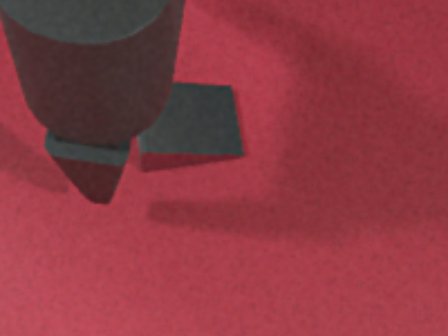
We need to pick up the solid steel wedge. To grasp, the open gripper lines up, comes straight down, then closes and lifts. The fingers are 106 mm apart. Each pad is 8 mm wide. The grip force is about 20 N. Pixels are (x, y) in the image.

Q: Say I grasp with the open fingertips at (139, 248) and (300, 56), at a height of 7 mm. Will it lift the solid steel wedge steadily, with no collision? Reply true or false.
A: false
